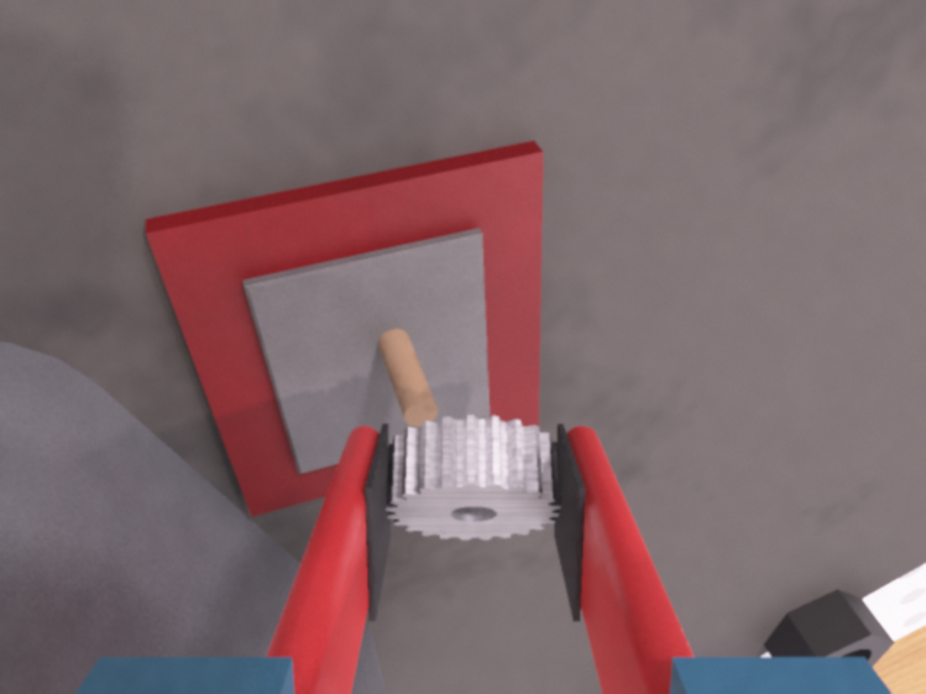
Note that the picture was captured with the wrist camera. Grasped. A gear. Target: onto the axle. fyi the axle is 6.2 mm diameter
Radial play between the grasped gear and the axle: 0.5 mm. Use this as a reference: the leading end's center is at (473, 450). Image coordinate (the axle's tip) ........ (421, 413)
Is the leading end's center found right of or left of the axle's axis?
right

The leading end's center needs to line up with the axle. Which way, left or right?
left

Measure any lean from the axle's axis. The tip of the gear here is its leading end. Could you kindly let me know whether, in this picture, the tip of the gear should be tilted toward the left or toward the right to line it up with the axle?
The tip should be tilted toward the left.

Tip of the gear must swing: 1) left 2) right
1

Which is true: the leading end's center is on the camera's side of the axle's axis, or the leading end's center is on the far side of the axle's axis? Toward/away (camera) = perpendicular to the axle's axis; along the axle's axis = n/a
camera's side

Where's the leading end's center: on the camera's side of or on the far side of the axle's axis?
camera's side

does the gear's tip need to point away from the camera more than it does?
yes

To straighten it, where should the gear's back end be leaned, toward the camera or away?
It should be leaned toward the camera.

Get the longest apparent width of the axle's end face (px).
35

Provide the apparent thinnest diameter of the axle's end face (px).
23

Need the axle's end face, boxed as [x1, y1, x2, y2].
[404, 401, 437, 426]

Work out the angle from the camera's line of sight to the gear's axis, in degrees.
67

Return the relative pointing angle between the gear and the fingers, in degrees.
45

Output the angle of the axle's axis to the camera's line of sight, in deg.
48

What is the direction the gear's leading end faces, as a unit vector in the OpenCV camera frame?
[0.00, -0.87, 0.50]

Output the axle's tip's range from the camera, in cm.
14.6 cm

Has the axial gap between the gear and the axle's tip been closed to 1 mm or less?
no

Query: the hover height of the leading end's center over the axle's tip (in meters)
0.0151

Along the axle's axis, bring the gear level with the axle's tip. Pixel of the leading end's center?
(446, 388)
